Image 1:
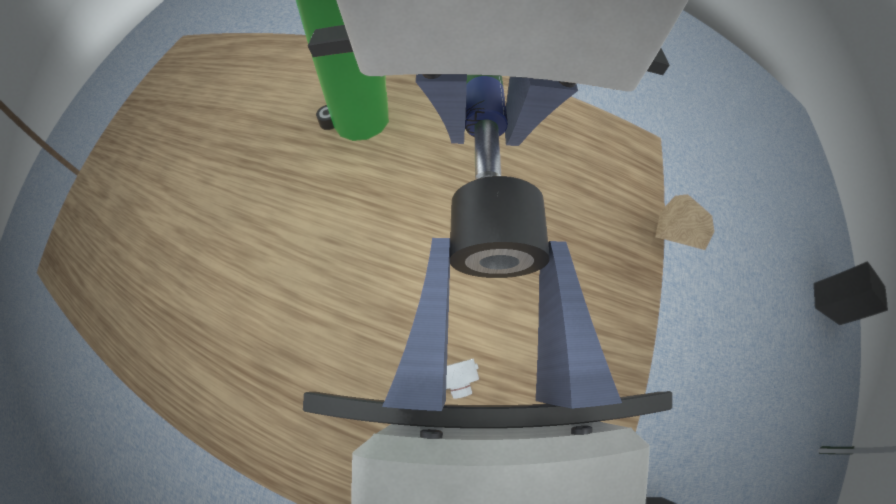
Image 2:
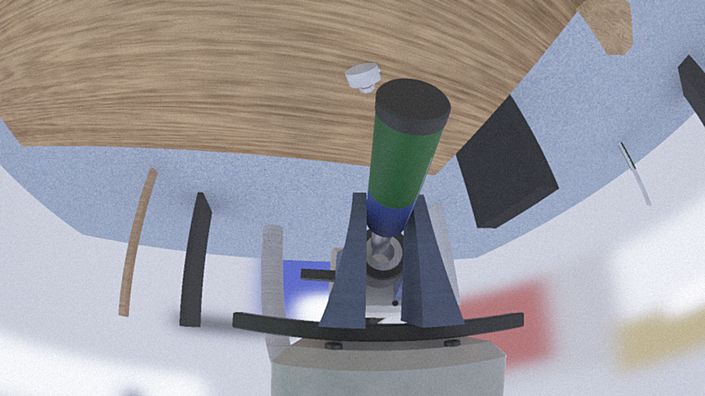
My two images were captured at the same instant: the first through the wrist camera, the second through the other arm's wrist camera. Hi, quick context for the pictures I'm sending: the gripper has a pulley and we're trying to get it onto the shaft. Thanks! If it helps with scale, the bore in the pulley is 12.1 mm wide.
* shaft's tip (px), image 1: (488, 181)
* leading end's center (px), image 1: (497, 201)
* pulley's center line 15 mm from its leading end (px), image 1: (499, 243)
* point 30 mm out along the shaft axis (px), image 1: (490, 263)
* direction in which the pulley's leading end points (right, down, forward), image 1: [0.04, -0.92, 0.38]
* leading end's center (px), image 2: (383, 251)
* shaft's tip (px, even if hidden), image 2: (379, 244)
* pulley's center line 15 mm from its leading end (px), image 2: (380, 260)
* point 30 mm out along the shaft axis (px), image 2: (374, 263)
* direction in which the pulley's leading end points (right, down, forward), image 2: [0.00, -0.52, -0.85]
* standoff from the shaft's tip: 8.3 mm
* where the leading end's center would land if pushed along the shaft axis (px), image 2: (385, 245)
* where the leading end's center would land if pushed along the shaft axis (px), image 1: (496, 180)
